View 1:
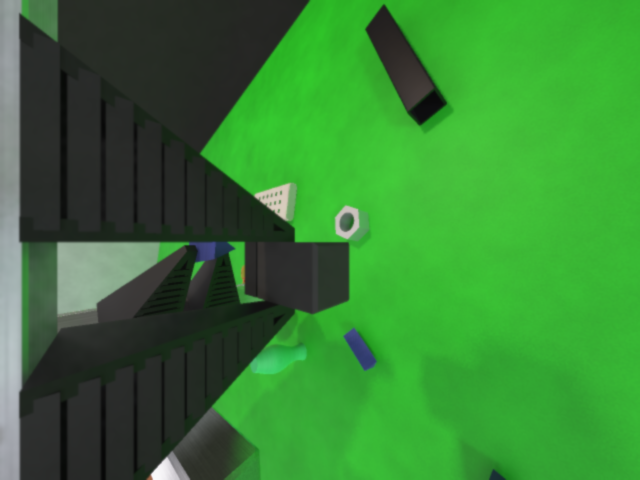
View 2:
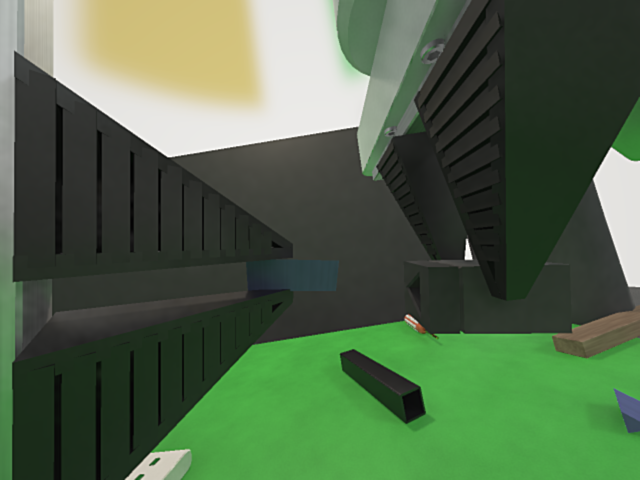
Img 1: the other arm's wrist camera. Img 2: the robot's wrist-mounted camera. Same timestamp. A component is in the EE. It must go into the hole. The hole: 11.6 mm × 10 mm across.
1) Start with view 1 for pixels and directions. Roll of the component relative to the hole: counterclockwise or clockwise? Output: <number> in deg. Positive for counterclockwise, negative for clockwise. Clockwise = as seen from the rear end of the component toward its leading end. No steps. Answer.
-22
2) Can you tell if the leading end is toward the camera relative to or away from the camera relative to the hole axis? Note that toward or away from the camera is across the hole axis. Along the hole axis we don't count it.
Toward
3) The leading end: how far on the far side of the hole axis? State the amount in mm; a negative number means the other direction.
-6.5
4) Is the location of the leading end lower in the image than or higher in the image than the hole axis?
Higher
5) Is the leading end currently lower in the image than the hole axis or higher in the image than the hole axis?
Higher
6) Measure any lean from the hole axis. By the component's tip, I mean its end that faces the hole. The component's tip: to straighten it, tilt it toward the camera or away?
Toward, by 2°.
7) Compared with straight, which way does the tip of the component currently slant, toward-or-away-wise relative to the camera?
Away from the camera
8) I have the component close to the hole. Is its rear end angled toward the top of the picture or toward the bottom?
Bottom
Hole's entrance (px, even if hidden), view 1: [264, 266]
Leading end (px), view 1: [222, 247]
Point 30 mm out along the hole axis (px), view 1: [227, 261]
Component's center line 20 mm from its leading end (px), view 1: [201, 252]
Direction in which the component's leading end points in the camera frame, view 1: [0.79, -0.14, -0.60]
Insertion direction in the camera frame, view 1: [0.76, 0.00, -0.65]
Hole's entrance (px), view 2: [414, 292]
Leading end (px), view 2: [336, 271]
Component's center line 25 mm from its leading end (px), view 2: [259, 270]
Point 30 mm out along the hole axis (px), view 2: [313, 293]
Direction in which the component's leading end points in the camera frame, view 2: [1.00, 0.03, 0.09]
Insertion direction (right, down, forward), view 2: [1.00, -0.03, -0.05]
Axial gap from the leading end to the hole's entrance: 23.1 mm
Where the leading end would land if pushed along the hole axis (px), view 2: [406, 270]
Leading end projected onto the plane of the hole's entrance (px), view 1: [251, 248]
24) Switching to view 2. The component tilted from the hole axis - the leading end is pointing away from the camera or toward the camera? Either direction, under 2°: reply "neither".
Away
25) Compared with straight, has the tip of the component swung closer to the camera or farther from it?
farther
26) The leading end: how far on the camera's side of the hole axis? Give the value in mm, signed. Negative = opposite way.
-6.1
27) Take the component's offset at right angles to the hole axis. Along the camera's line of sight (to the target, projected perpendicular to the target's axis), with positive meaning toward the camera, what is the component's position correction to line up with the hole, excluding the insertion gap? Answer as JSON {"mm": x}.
{"mm": 6.1}
